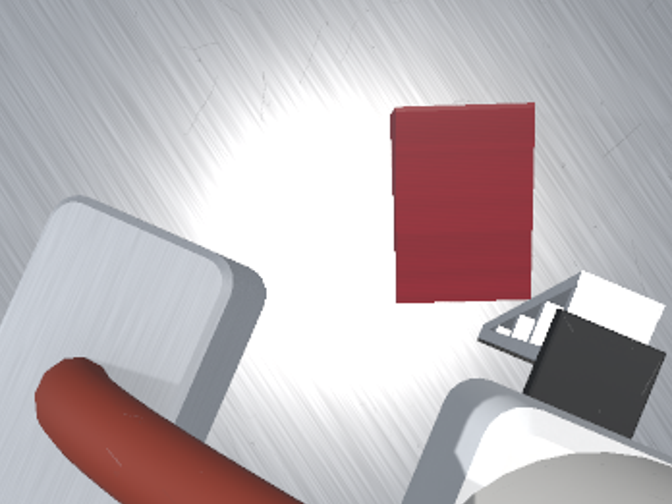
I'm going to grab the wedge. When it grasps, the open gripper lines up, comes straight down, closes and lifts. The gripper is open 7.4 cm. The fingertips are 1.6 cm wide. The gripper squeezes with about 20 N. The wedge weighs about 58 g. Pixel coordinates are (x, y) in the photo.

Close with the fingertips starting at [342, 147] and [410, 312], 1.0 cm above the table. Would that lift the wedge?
No
